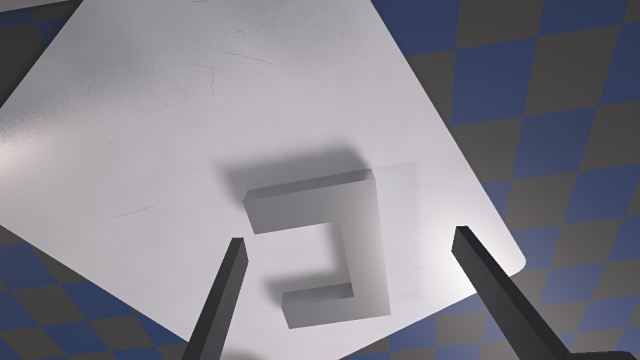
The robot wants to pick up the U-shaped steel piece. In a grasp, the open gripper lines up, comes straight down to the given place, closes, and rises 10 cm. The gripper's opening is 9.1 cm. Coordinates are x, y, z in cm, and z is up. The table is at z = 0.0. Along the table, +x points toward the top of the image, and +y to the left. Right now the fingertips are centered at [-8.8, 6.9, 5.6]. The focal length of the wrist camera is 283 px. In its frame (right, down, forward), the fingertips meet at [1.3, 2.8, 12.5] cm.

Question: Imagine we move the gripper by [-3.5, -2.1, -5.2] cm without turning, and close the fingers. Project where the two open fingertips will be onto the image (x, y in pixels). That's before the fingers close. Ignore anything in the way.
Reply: [300, 237] and [437, 230]

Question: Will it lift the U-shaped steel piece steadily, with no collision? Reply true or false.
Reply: true

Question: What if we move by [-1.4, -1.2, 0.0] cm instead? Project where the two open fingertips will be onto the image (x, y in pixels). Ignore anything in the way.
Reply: [277, 271] and [472, 261]

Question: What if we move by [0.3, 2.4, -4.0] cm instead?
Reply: [219, 196] and [380, 188]

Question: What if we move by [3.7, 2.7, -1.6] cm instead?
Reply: [183, 158] and [392, 146]

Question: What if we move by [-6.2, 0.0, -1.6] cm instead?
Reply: [264, 312] and [417, 304]

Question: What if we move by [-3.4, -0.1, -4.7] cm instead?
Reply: [269, 240] and [410, 233]

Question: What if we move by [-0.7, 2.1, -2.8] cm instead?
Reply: [220, 223] and [388, 214]

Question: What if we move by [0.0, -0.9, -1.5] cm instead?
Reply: [271, 228] and [457, 218]

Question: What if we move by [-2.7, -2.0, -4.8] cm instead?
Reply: [299, 231] and [442, 223]
